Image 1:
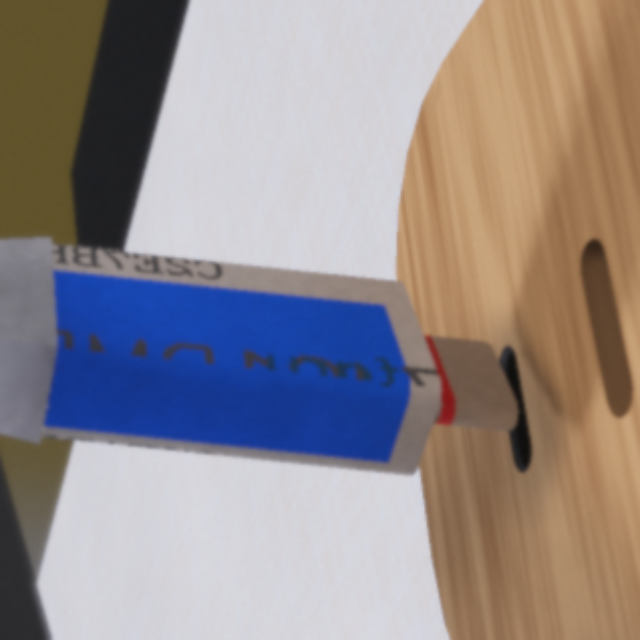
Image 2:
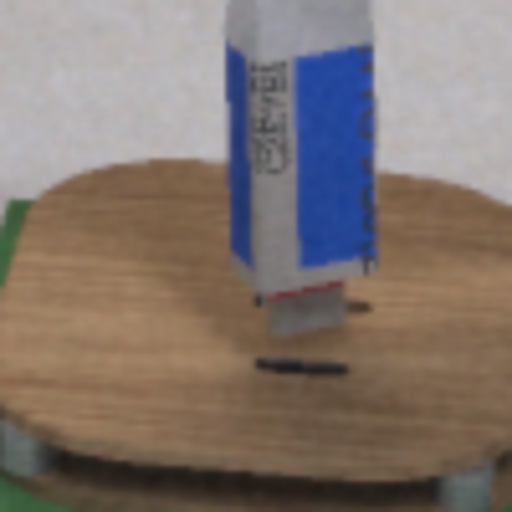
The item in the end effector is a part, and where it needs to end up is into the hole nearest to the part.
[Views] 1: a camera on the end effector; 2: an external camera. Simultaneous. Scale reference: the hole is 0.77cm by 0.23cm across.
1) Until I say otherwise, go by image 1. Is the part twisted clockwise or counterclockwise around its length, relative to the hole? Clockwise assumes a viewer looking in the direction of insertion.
counterclockwise
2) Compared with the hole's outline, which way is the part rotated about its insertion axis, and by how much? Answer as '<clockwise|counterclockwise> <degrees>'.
counterclockwise 28
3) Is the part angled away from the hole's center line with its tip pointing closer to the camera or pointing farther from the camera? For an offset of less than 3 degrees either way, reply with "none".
none
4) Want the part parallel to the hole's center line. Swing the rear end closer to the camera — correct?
yes
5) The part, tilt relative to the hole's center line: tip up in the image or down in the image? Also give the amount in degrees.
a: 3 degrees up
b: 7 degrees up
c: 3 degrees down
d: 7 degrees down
c
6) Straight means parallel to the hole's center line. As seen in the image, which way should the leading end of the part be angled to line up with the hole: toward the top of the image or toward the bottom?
top
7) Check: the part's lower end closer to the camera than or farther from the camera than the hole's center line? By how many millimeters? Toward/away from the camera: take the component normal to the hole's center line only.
closer, 3.2 mm
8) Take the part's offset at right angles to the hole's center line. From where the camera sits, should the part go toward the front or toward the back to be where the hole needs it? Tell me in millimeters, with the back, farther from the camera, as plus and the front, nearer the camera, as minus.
+3.2 mm
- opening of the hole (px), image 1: [514, 408]
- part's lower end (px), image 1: [499, 385]
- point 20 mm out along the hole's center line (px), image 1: [202, 389]
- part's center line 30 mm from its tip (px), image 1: [13, 334]
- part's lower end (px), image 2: [305, 325]
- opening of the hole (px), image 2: [301, 367]
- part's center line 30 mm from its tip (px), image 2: [298, 17]
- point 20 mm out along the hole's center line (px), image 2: [309, 162]
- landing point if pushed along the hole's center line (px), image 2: [304, 349]
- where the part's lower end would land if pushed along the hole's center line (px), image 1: [537, 388]
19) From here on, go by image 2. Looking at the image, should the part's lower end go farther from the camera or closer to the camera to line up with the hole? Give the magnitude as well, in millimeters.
closer, 3.5 mm
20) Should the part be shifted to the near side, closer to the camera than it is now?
Yes
